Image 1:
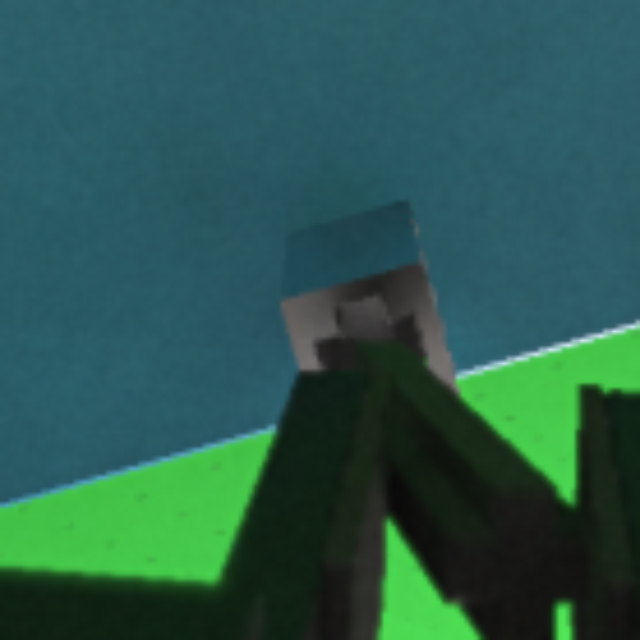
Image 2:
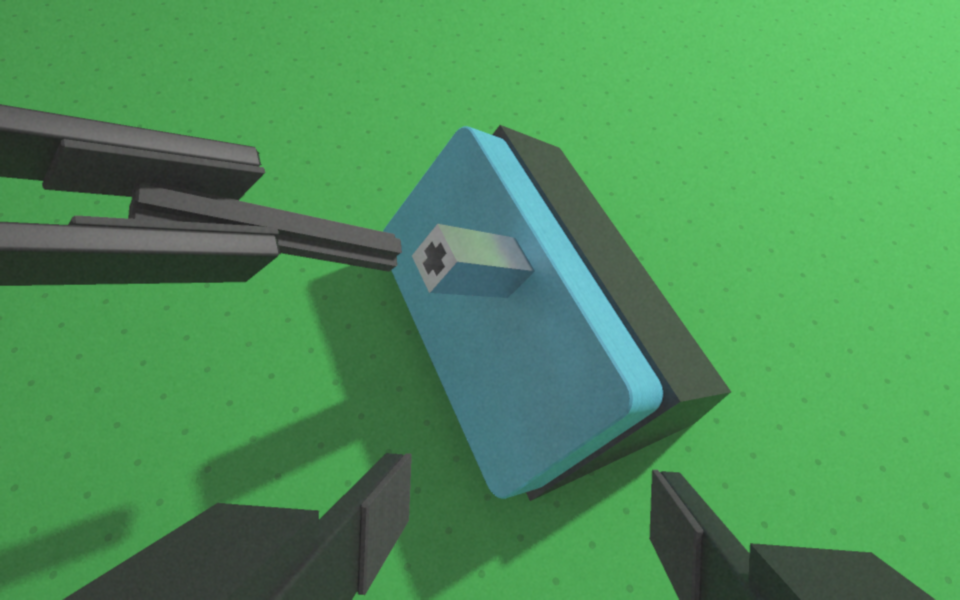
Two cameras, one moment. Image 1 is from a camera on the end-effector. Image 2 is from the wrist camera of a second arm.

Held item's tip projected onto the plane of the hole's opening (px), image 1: (371, 352)
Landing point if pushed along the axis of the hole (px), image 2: (433, 258)
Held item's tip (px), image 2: (393, 253)

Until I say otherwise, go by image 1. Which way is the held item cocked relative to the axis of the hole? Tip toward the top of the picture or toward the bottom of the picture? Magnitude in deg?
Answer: 6 deg down
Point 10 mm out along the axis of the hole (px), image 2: (401, 254)
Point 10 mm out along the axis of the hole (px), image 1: (373, 383)
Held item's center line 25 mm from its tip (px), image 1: (430, 459)

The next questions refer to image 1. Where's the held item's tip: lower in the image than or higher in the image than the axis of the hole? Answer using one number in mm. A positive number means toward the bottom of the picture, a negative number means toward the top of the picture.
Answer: 0.1
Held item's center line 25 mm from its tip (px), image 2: (288, 233)
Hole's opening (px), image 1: (371, 351)

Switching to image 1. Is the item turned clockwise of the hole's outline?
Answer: Yes.

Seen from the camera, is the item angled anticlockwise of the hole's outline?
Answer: No
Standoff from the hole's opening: 12.5 mm
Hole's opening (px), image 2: (433, 258)
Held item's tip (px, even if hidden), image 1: (374, 393)

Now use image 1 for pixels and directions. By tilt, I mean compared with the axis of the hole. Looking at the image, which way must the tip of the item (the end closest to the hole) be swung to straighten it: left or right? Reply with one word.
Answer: right

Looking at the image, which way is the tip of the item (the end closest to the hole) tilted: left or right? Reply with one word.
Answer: left

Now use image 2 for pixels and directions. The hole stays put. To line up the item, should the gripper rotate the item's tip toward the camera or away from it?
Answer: Rotate the tip 8° away from the camera.

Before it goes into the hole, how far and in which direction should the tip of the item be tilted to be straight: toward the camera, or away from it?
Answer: 8° away from the camera
